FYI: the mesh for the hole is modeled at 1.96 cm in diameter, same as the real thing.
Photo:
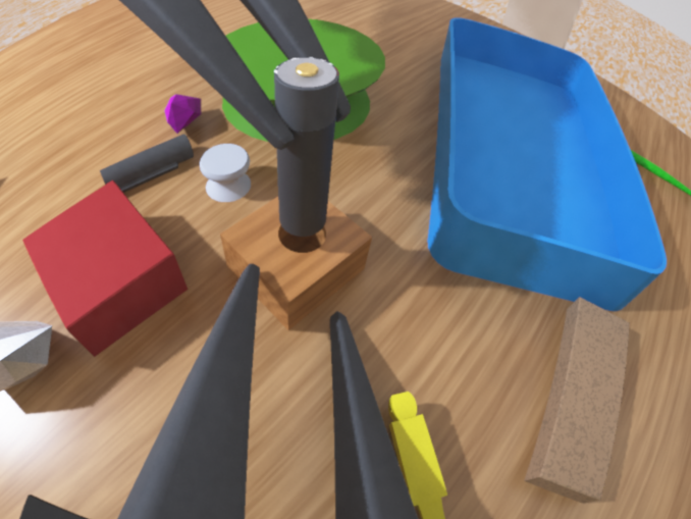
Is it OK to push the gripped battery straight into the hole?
Yes. It's lined up and straight, so push it straight in.
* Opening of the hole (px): (302, 233)
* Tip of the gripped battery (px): (302, 218)
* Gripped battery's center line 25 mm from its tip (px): (304, 172)
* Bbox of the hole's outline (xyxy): [278, 214, 326, 252]
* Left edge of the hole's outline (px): (278, 232)
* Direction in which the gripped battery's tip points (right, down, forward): [-0.01, 0.57, 0.82]
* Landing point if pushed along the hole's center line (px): (302, 233)
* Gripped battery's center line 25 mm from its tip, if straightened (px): (304, 172)
